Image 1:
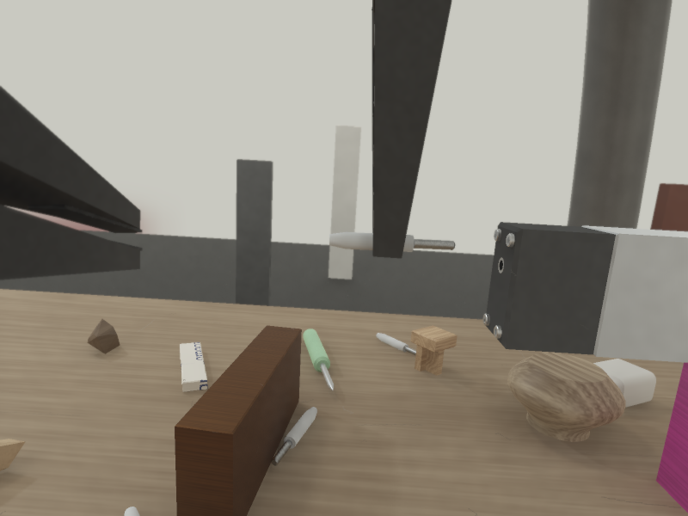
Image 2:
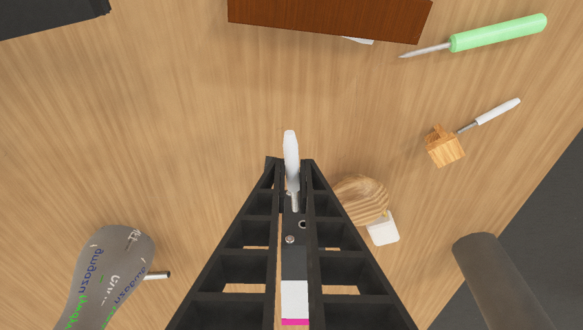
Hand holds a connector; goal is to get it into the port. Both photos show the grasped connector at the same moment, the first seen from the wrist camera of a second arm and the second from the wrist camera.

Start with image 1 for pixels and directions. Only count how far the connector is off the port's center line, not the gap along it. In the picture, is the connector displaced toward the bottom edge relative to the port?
No
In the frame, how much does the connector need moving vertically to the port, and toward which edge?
7.3 mm, toward the bottom edge
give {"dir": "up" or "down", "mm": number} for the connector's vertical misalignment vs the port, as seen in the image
{"dir": "up", "mm": 7.3}
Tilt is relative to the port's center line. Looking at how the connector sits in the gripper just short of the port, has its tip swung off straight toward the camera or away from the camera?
Its tip has swung 4° away from the camera.
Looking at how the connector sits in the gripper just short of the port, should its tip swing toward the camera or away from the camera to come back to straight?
Its tip should swing 4° toward the camera.
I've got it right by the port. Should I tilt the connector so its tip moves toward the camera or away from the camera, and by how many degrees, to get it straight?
Tip toward the camera, 4°
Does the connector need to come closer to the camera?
No.
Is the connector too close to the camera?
Yes.
